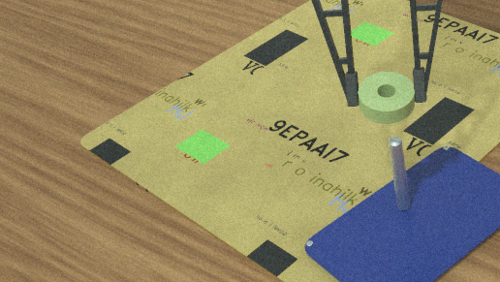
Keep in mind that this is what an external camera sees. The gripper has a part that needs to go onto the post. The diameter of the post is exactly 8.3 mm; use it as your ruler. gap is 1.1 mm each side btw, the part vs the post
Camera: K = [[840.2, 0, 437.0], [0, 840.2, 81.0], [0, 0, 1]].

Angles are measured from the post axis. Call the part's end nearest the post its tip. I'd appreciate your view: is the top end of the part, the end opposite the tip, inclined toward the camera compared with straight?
Yes

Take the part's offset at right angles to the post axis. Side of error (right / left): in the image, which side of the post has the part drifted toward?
Left

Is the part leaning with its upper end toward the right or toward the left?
Its upper end is leaning toward the right.

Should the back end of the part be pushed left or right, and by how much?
Left, 4°

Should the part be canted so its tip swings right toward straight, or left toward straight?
Right
